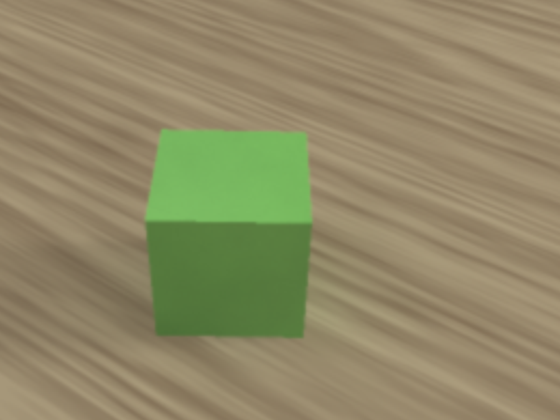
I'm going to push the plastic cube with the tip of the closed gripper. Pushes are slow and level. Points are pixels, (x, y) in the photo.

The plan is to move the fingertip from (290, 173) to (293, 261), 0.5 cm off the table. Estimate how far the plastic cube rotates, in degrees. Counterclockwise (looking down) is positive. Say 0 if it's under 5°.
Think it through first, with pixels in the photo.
In the photo, it goes mostly down.
The center of mass is at (231, 232). Projected to the push's height, it's at (232, 273).
The push's line passes right of the center of mass.
Pushing down, right of the center of mass, turns it clockwise.
Answer: -20
